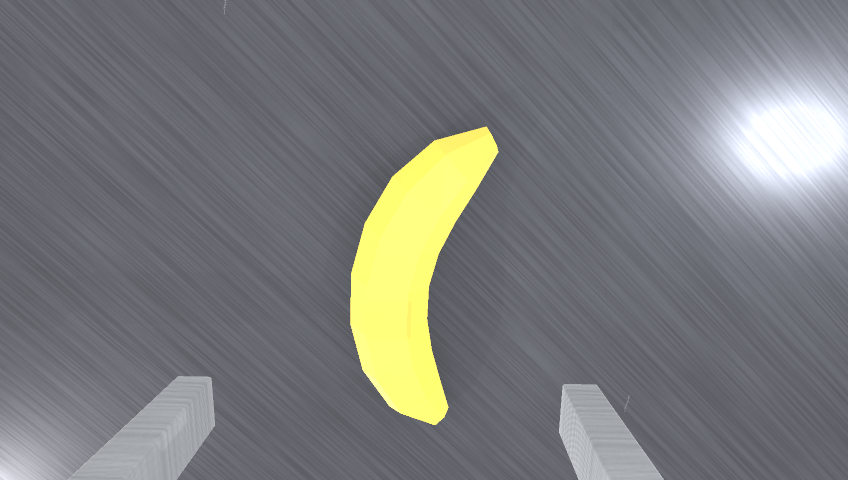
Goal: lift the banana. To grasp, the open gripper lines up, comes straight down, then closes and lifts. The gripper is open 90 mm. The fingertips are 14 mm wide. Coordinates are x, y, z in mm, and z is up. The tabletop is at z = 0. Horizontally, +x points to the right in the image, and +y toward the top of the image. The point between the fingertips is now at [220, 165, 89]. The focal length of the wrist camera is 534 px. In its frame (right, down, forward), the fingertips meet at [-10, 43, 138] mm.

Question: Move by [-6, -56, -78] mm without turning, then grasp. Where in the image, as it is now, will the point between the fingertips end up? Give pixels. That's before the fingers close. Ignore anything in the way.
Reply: [388, 428]

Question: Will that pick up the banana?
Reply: No

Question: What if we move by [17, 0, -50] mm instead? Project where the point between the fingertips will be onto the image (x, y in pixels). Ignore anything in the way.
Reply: [446, 331]

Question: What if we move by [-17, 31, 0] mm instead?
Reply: [314, 290]

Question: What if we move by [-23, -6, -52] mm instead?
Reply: [334, 345]

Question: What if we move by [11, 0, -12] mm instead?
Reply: [427, 383]
